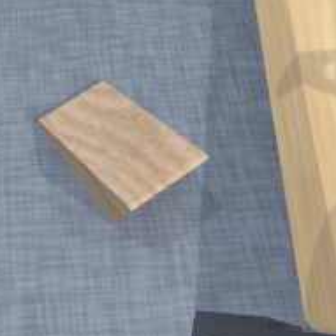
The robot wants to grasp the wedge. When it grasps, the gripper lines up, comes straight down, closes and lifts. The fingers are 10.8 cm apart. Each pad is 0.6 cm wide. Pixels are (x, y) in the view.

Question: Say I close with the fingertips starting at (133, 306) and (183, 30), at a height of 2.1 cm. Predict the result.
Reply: It slips out of the fingers as they lift.
